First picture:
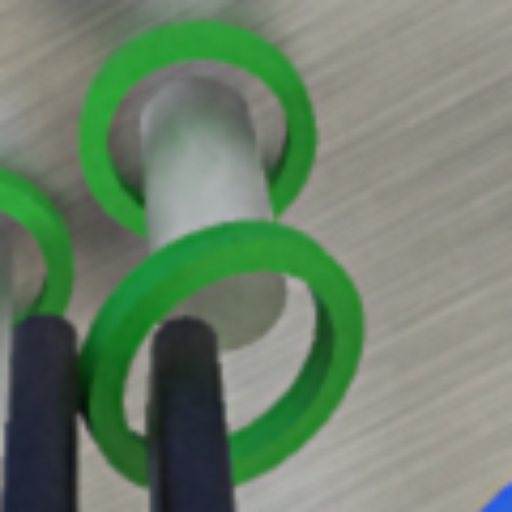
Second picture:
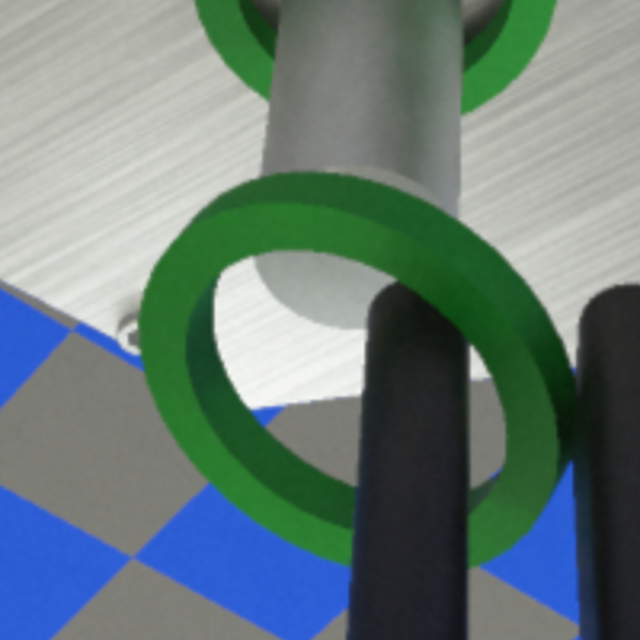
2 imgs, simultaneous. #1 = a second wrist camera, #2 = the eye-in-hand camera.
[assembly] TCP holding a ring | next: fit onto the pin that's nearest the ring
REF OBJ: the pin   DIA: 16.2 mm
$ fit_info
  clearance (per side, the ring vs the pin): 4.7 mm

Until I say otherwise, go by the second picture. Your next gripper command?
Swing the ring's back end 22° right, pivoting on its leading end. Then slide it straight on.
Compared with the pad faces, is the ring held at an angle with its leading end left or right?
Right
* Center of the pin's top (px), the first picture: (219, 295)
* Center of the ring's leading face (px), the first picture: (214, 350)
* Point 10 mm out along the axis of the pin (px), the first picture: (225, 342)
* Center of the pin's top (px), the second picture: (355, 250)
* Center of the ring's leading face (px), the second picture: (368, 361)
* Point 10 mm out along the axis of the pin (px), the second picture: (349, 330)
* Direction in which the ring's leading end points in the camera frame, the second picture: [0.37, -0.54, 0.75]
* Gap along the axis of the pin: 13 mm
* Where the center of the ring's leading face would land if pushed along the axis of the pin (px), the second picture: (374, 257)
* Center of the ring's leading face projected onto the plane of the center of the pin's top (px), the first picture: (206, 290)
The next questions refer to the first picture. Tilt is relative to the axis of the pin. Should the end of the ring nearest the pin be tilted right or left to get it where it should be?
right
